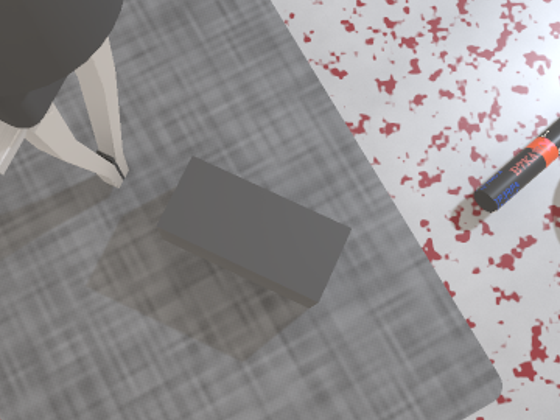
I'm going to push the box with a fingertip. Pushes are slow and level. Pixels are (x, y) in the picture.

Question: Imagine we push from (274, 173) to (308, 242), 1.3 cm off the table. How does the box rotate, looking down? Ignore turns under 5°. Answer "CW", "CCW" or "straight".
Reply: CW
